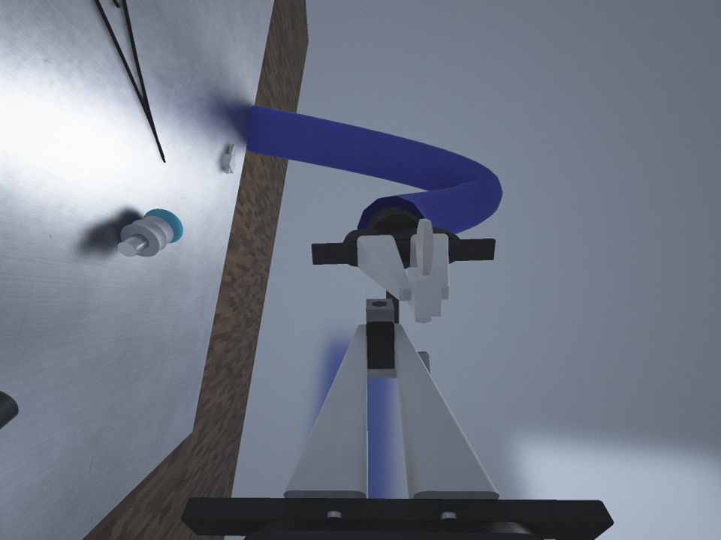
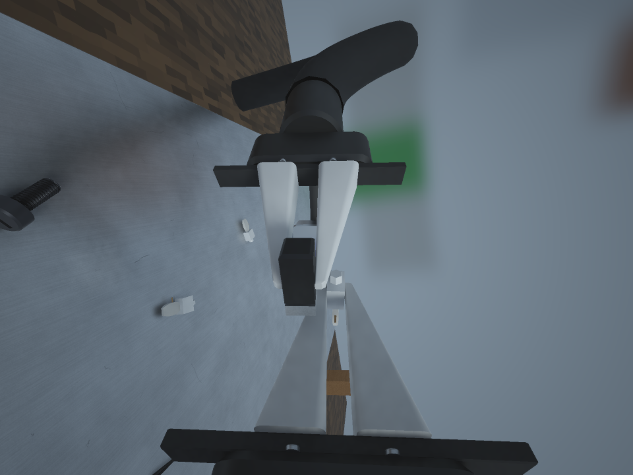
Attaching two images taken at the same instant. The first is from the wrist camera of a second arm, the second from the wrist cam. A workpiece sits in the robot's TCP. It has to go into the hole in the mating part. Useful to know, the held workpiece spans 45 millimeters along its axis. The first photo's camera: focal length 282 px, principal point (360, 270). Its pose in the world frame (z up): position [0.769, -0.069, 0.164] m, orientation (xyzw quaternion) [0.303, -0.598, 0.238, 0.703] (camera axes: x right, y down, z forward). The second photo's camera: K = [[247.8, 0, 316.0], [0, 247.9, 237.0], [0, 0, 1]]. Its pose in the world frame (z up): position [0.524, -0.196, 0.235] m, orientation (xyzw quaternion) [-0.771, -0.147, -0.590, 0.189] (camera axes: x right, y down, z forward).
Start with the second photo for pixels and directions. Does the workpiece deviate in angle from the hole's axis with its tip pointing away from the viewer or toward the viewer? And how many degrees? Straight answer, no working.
toward, 1°
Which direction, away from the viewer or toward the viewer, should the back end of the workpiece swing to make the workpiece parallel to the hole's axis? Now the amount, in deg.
toward, 1°
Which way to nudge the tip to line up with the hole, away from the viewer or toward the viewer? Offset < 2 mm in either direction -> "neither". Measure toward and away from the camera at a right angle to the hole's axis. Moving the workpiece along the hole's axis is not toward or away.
toward
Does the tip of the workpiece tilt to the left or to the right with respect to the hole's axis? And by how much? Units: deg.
0°
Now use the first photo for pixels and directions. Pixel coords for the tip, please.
(422, 319)
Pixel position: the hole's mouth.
(379, 303)
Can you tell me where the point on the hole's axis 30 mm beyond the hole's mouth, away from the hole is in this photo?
(378, 250)
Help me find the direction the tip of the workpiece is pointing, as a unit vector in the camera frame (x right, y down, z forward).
[0.03, 0.96, 0.27]
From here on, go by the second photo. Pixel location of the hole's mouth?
(302, 303)
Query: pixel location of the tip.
(336, 273)
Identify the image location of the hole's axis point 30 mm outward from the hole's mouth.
(305, 339)
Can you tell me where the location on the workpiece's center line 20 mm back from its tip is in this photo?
(335, 296)
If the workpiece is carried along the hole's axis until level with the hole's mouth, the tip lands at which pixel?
(336, 270)
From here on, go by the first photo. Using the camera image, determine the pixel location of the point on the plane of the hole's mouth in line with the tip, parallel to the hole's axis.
(422, 324)
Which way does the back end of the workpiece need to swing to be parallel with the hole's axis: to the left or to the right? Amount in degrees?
0°
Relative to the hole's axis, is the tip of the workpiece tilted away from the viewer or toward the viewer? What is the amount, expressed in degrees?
away, 1°
